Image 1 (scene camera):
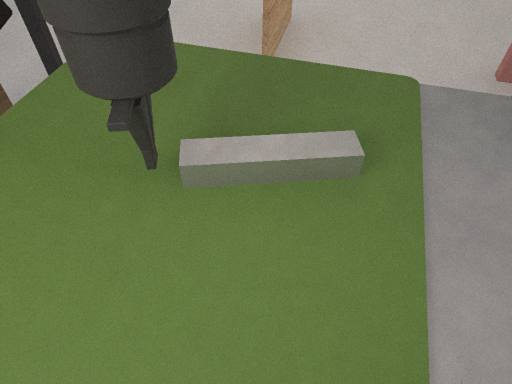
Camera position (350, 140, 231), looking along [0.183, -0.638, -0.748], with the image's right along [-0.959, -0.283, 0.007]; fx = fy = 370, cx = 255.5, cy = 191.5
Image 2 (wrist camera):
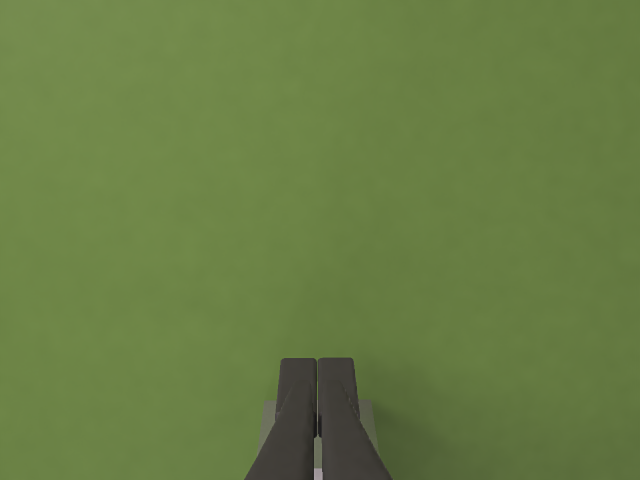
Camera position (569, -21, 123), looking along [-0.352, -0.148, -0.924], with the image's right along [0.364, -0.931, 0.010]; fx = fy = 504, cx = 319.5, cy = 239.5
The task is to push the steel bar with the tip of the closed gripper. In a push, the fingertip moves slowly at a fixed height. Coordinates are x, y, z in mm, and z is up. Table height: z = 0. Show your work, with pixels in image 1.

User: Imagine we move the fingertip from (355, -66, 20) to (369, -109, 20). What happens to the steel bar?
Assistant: Center of mass: (270, 158)
Path: (322, 181) to (314, 142)
Looking along the push, its line passes 39 mm right of the center of mass.
Pushing on the right turns it counterclockwise.
Answer: It slides, and turns counterclockwise by about 25° (seen from above).
